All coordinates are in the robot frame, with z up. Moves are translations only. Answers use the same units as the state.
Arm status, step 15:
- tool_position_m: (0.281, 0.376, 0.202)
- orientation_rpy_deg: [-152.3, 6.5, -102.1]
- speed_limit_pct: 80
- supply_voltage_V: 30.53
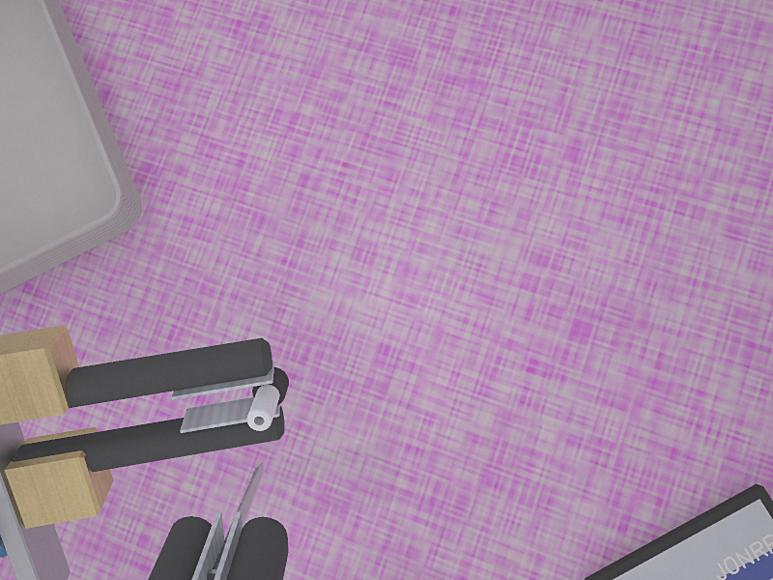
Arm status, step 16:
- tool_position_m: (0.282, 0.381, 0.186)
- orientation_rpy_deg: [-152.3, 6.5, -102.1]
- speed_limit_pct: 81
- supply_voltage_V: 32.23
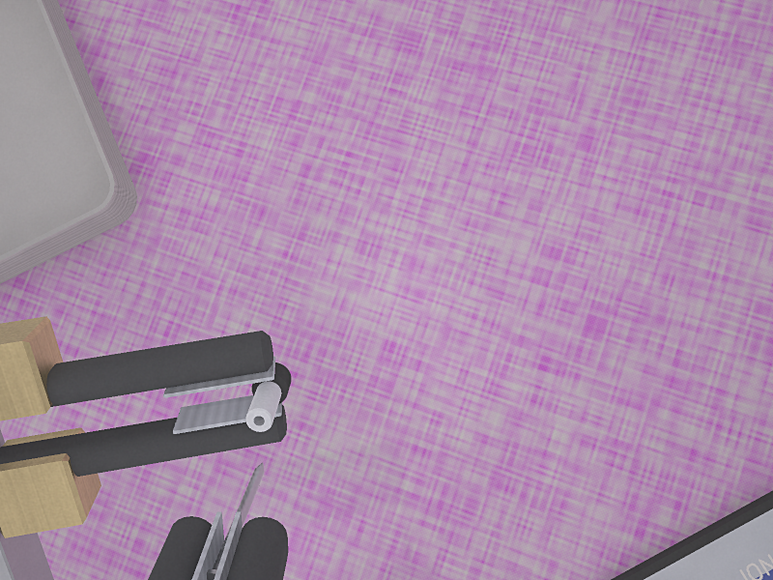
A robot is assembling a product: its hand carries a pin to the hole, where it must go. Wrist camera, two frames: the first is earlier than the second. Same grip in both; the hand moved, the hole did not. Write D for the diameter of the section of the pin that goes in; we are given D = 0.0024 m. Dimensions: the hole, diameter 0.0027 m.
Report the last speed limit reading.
81%
